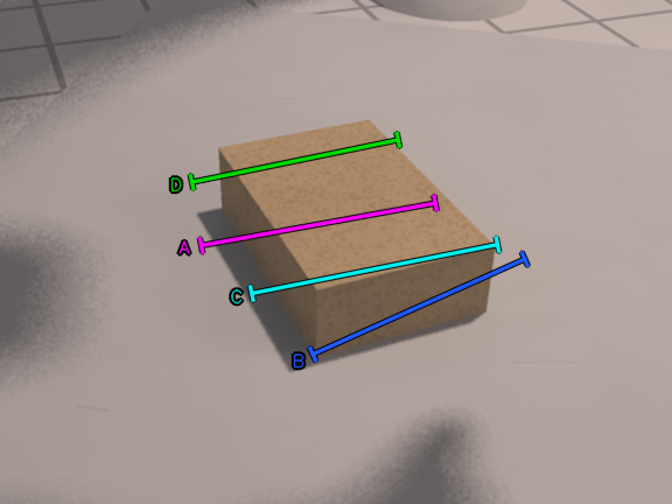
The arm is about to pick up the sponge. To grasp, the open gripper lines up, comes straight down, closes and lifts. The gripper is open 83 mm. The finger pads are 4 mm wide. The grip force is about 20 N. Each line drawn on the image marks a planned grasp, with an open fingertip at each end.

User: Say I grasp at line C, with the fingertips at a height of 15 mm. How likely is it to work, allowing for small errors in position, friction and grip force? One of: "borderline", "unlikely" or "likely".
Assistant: likely
